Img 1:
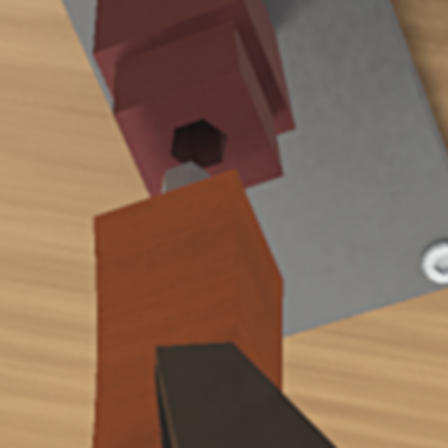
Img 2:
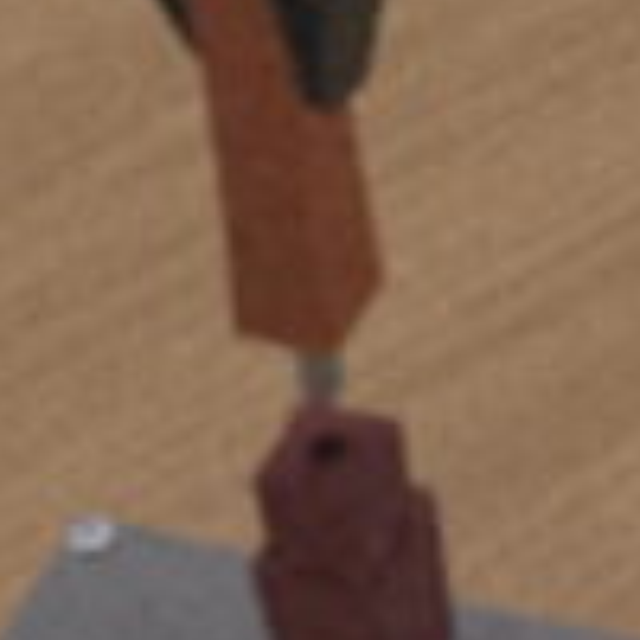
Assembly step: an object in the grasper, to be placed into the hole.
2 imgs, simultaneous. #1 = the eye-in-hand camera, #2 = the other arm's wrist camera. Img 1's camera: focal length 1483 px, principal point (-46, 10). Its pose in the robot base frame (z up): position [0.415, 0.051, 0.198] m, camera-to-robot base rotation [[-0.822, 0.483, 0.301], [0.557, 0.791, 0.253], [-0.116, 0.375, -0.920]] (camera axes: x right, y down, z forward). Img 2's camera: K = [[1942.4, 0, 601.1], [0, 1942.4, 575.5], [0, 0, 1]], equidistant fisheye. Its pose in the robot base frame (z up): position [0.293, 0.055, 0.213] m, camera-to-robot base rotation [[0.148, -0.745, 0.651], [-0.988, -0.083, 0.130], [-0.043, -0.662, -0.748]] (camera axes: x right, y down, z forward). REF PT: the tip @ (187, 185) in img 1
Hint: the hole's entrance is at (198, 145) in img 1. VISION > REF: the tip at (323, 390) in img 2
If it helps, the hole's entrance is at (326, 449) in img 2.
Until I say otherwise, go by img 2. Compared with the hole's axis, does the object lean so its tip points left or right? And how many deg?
1 degree left
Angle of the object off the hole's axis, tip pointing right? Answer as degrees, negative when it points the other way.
-1
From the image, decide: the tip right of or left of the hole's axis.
Right
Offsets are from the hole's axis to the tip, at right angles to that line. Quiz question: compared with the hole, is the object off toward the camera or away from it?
Away from it
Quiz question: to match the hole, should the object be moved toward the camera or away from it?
Toward it
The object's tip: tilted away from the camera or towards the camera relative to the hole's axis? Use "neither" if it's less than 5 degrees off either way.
neither
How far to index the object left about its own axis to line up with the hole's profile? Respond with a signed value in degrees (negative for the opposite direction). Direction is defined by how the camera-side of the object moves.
0
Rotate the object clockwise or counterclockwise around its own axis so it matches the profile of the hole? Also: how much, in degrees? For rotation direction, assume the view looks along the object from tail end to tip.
0 degrees
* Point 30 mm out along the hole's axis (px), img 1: (210, 298)
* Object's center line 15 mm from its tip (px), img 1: (188, 260)
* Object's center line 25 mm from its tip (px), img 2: (297, 220)
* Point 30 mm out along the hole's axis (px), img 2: (288, 254)
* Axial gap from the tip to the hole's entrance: 8.5 mm
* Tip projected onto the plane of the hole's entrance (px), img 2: (333, 441)
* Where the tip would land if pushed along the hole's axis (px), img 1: (185, 147)
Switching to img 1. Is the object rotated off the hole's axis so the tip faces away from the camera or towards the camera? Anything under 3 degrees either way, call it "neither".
neither
